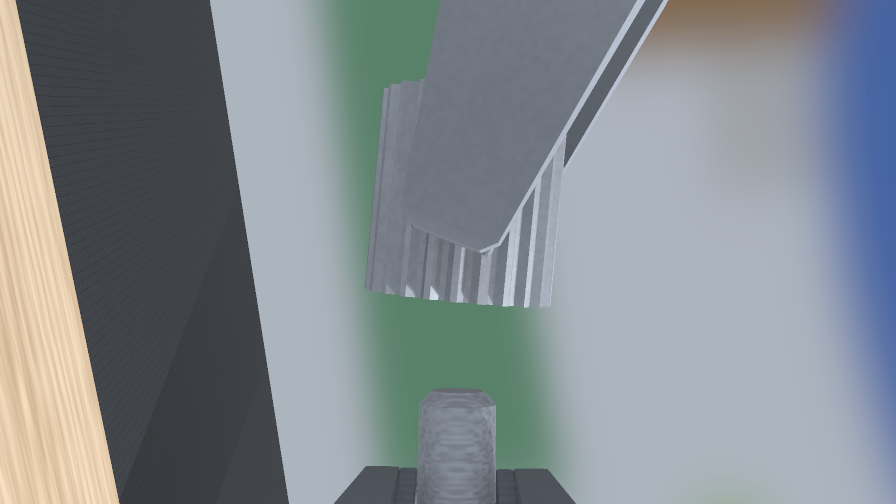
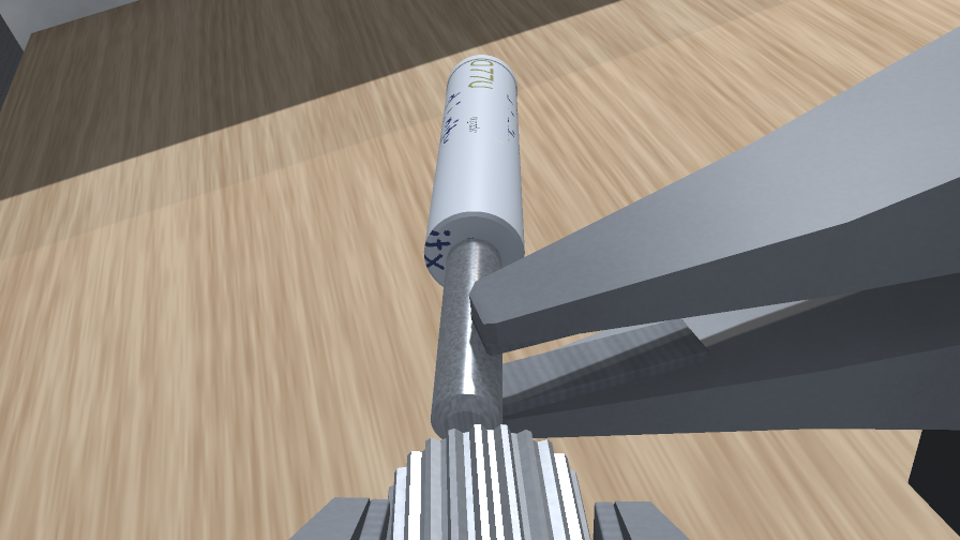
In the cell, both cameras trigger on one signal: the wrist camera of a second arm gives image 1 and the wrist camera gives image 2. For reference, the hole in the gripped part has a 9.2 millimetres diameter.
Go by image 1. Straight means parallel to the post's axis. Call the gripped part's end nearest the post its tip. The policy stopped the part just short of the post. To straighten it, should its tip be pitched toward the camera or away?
Its tip should be pitched toward the camera.
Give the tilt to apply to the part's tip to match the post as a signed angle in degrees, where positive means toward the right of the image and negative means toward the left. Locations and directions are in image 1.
+4.7°
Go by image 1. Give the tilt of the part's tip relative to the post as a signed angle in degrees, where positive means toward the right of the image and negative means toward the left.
-4.7°
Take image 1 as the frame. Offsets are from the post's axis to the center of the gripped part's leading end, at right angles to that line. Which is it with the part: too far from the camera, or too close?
Too close to the camera, 2.3 mm.
